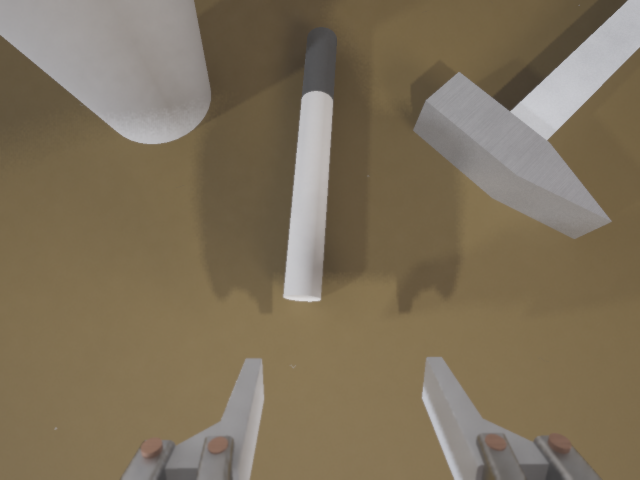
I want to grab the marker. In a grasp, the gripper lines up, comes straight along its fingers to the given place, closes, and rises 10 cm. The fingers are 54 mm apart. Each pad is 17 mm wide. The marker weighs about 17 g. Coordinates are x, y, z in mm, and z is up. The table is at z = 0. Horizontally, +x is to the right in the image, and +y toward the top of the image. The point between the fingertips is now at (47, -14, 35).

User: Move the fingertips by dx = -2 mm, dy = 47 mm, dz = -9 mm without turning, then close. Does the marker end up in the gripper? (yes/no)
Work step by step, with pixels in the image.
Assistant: Open fingertips: (266, 252) and (402, 251)
Their height above the table: 26 mm
Way in: clear.
Between the pads: nothing. They close 6 mm short of it.
Answer: no

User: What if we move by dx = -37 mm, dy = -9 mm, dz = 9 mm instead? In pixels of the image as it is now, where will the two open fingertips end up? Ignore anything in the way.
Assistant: (135, 414) and (314, 412)
